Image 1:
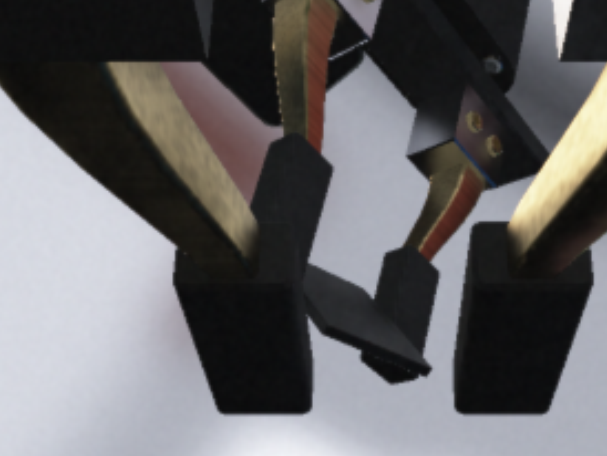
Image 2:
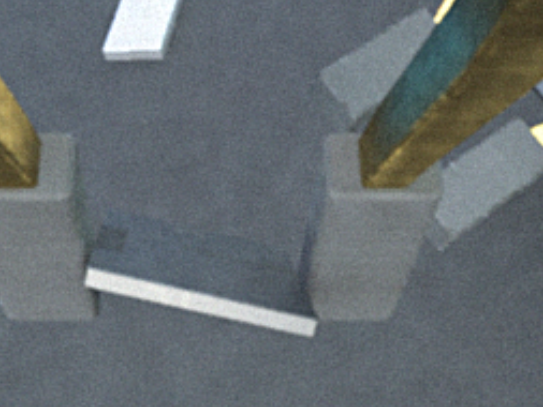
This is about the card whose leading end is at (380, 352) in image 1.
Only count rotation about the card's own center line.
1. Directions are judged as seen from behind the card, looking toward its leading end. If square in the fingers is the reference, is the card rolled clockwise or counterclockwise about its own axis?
clockwise

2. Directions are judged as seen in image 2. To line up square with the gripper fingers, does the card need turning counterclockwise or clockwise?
counterclockwise

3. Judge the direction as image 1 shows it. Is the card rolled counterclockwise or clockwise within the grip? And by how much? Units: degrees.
counterclockwise, 14 degrees
